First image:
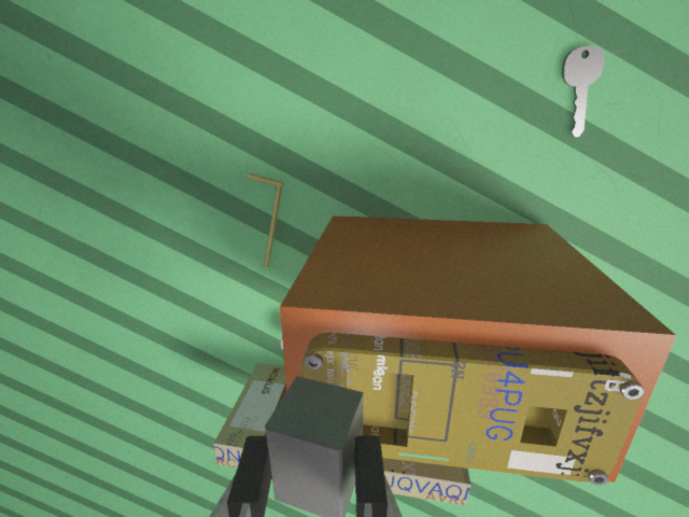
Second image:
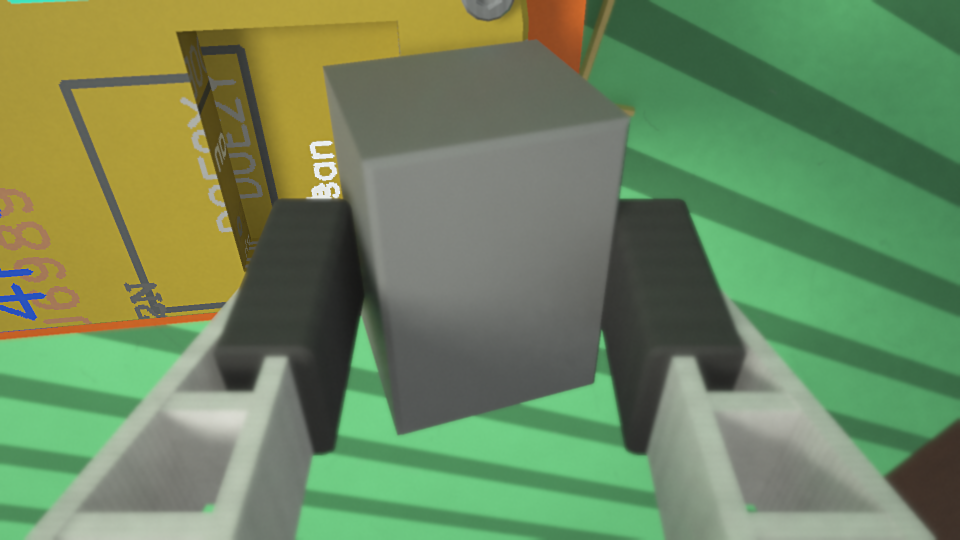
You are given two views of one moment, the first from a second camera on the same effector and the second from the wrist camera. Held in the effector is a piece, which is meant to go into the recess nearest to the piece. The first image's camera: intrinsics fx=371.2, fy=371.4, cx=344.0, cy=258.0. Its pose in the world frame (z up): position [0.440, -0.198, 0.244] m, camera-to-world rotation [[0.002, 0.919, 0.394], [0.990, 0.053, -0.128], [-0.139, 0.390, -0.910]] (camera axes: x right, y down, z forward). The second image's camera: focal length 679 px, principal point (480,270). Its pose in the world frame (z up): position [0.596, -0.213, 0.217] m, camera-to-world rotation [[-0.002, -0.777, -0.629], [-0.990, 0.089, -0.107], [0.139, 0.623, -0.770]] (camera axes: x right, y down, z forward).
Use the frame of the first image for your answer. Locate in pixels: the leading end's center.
(330,419)

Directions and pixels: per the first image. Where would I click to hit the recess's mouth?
(376,409)

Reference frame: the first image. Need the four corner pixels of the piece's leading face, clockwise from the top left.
(299,376), (362,391), (361,459), (304,442)

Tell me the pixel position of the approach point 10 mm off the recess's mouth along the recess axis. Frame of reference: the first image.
(374,430)

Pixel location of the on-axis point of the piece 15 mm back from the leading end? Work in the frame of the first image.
(315,453)

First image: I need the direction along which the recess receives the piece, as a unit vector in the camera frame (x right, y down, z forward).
[0.14, -0.39, 0.91]

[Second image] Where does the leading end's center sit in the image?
(439,185)

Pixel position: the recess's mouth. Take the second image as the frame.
(312,160)

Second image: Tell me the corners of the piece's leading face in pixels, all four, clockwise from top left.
(328,69), (529,43), (521,271), (363,305)

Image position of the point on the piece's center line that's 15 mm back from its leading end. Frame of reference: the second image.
(475,249)

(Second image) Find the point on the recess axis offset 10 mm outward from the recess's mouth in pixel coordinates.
(308,200)

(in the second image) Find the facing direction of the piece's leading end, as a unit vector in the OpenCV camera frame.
[-0.32, -0.57, 0.75]

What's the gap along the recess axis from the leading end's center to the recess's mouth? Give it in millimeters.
7.8 mm

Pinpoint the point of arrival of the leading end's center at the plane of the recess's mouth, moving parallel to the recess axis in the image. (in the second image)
(434,156)

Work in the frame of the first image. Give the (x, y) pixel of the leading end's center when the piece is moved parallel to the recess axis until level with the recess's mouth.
(334,403)

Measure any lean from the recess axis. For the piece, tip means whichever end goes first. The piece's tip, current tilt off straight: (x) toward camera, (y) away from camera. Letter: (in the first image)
x

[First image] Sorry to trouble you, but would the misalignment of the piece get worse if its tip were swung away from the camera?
No

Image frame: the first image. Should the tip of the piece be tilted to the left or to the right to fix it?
The tip should be tilted to the left.

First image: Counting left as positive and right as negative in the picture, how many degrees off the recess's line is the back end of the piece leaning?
10°
